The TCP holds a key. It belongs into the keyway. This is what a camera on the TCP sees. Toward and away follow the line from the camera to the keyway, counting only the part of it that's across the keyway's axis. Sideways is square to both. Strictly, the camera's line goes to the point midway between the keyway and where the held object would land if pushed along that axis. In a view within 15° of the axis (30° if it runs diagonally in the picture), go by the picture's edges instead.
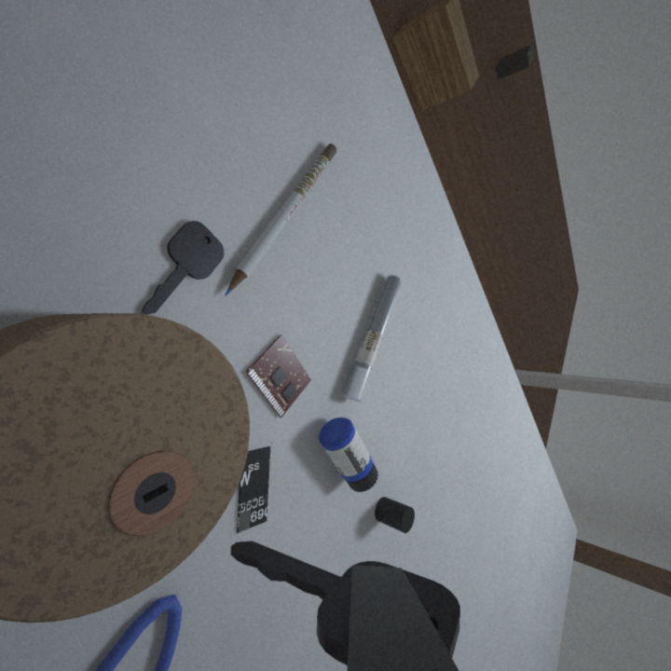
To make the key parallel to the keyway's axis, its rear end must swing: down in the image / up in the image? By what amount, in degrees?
Down, 10°

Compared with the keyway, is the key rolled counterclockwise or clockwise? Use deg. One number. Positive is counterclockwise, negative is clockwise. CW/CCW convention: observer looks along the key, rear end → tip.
-14

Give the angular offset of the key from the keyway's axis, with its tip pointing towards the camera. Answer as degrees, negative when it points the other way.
9

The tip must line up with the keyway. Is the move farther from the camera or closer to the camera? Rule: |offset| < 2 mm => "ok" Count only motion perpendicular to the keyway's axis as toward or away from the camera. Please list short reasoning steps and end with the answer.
Tip at (233, 548), keyway at (155, 493)
Gap along the axis ≈ 40.8 mm
Pushed straight in, it lands at (164, 495)
Its miss has a component of 7.8 px farther from the camera
Scale that way ≈ 2.65 px/mm
Offset = 7.8 / 2.65 = 2.9 mm
Answer: Closer
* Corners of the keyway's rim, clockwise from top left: (142, 495), (166, 482), (168, 490), (144, 503)
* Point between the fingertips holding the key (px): (376, 594)
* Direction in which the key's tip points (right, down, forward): [-0.88, -0.04, 0.48]
